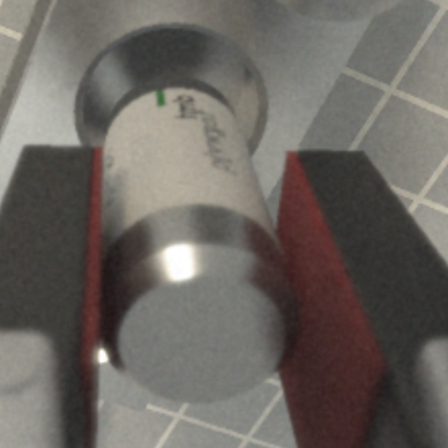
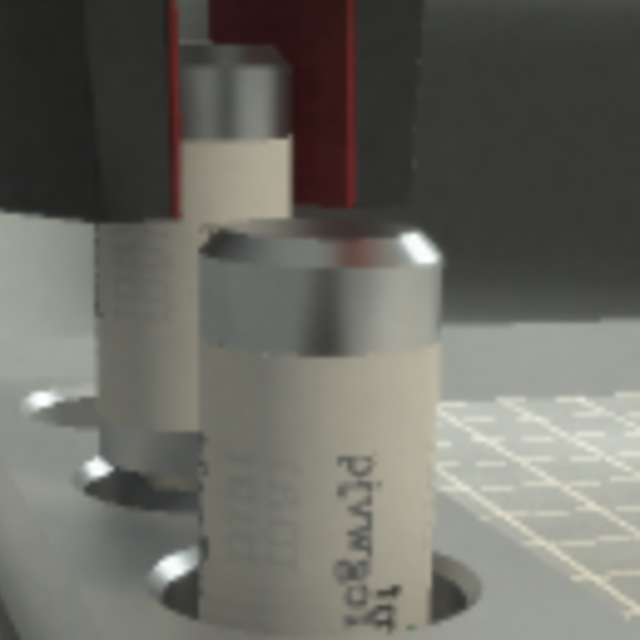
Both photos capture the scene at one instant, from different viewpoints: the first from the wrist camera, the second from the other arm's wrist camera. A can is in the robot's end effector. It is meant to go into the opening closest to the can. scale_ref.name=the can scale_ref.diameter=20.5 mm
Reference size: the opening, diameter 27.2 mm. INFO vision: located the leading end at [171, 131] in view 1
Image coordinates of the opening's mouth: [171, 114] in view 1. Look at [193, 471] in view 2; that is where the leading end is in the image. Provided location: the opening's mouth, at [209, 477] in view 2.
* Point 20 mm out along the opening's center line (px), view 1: [181, 184]
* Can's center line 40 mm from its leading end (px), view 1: [197, 308]
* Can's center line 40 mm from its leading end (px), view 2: [191, 92]
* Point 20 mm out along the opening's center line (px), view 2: [208, 292]
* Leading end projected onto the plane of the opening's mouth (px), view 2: [193, 472]
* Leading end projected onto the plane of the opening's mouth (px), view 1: [171, 130]
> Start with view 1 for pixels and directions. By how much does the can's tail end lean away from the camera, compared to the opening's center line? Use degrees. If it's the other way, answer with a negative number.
0
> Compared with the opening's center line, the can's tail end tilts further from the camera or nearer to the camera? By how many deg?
0°
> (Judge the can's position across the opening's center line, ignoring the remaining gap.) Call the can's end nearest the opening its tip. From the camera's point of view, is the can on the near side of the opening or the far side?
The far side.
